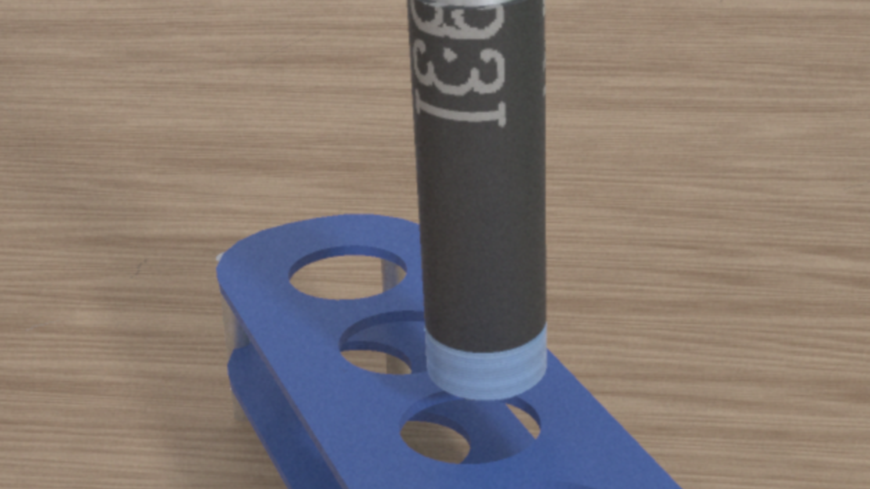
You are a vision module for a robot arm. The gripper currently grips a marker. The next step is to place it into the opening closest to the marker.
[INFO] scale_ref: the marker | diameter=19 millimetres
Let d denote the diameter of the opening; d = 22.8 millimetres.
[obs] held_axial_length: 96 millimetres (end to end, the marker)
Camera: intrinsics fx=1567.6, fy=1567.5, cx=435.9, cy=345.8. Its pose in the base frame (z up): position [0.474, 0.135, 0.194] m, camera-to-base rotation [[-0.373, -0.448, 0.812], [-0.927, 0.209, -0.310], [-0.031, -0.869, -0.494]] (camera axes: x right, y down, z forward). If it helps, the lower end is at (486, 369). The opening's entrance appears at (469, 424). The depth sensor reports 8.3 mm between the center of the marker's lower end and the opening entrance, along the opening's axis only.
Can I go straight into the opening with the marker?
No. Swing the marker's top 4.6° to the far side, pivoting on its lower end. Move the marker 3 mm left and 3 mm to the near side. Then slide it straight in.
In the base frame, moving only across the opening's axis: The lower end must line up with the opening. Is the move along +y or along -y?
+y
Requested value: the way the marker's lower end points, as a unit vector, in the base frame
[0.07, -0.04, -1.00]
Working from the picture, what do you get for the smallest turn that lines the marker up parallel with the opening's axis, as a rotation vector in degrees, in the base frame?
[2, 4, 0]
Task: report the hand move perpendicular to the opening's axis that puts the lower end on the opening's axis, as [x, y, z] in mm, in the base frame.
[-1.7, 3.9, 0.0]
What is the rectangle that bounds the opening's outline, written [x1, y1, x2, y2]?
[398, 387, 540, 464]
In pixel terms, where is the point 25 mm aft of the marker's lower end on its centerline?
(482, 233)
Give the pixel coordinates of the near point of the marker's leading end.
(487, 401)
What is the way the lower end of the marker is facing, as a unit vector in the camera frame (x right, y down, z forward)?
[0.04, 0.83, 0.56]
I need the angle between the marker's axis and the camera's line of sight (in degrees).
54.9
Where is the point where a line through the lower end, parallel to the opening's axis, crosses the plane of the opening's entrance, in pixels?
(487, 413)
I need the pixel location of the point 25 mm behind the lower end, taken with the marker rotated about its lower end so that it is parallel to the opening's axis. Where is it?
(484, 226)
